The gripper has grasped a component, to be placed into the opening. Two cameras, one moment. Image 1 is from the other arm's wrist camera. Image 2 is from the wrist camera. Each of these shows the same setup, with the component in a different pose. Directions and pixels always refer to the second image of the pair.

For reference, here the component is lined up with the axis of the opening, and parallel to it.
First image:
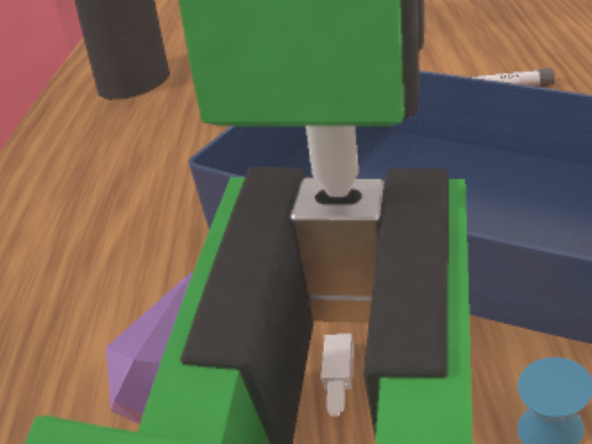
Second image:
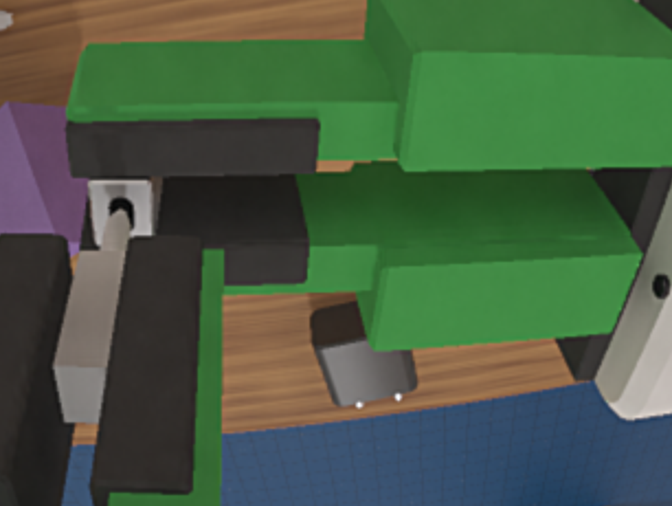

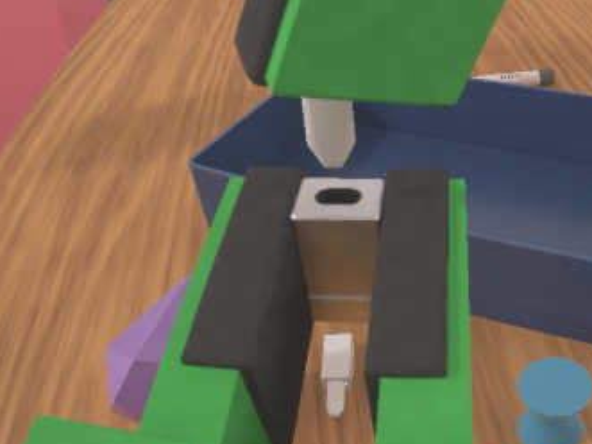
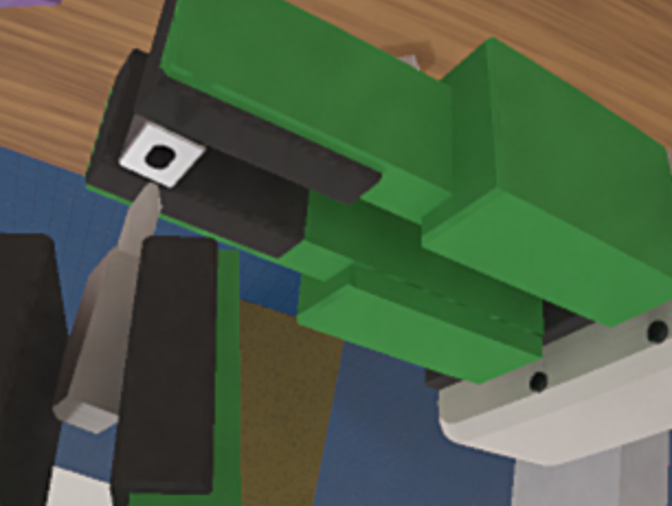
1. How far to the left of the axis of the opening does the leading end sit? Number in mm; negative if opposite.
-0.1

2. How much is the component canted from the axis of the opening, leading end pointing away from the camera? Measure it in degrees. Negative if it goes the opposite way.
0

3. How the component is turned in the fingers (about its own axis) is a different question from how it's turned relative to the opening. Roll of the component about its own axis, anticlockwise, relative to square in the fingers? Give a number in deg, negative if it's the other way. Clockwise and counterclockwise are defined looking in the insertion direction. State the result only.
-27

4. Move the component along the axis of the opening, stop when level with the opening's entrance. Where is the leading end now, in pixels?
(160, 158)

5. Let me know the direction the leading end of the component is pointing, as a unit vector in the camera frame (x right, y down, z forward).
[0.19, -0.79, 0.58]
